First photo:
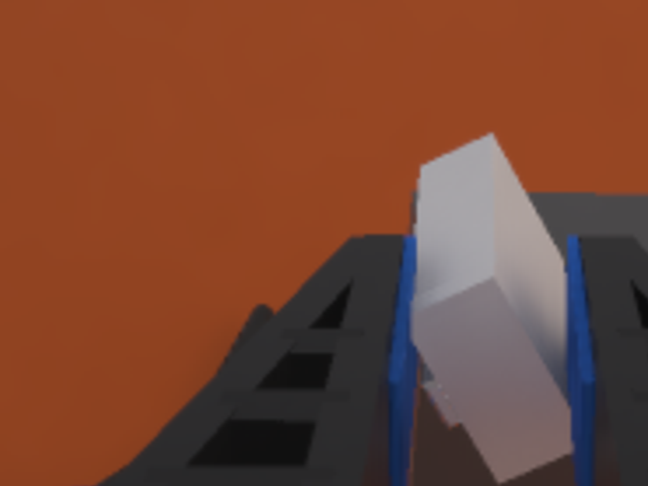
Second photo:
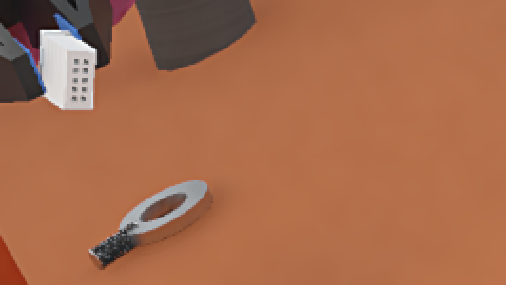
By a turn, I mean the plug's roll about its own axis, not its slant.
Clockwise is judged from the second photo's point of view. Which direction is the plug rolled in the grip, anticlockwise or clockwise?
Clockwise
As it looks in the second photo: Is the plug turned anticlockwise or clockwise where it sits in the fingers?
Clockwise
